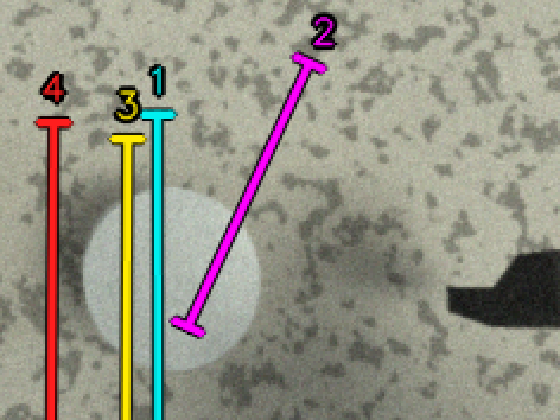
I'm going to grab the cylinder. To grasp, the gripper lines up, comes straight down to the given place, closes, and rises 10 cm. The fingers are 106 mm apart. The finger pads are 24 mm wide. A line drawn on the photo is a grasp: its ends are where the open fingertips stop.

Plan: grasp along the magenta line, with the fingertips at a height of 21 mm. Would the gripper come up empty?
Yes
